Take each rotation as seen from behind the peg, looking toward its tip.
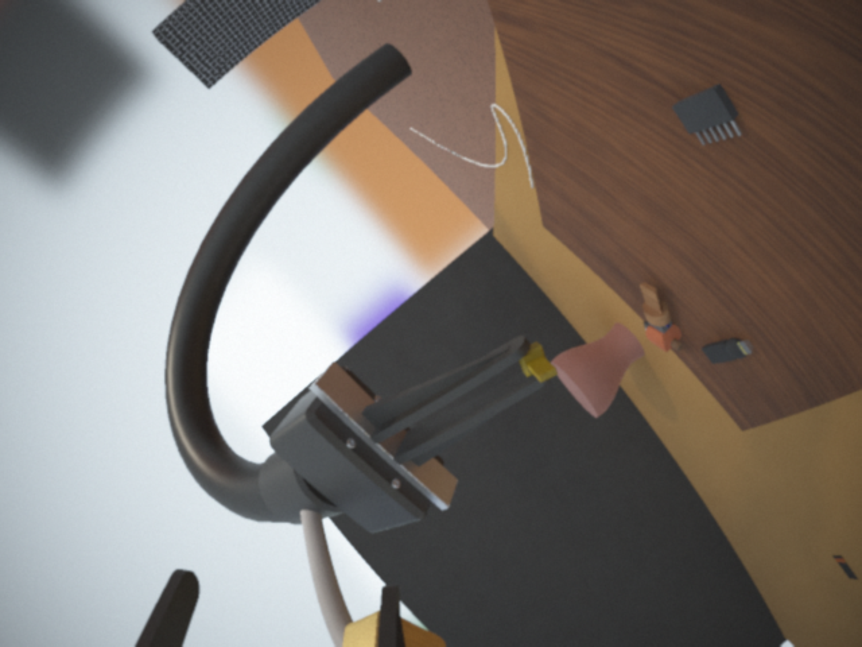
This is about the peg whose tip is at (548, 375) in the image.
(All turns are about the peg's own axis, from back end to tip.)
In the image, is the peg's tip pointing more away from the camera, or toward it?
Toward
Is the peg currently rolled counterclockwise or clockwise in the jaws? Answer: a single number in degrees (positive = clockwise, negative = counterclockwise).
-18
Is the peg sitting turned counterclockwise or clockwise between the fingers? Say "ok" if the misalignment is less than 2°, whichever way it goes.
Counterclockwise
